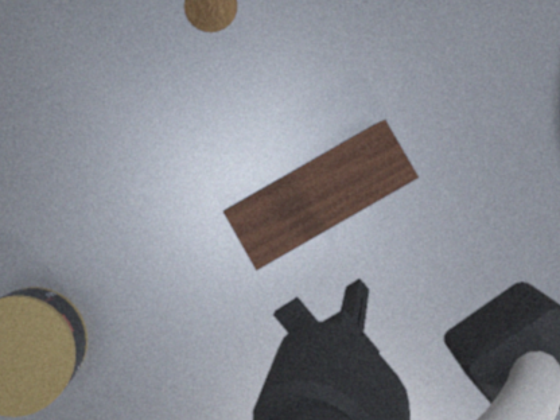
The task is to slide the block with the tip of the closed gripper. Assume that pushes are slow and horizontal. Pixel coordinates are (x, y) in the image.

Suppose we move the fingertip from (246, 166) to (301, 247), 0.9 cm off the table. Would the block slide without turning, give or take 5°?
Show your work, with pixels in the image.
In the image, it goes mostly down.
The center of mass is at (317, 194).
The push's line passes left of the center of mass.
Pushing down, left of the center of mass, turns it counterclockwise.
Answer: No.
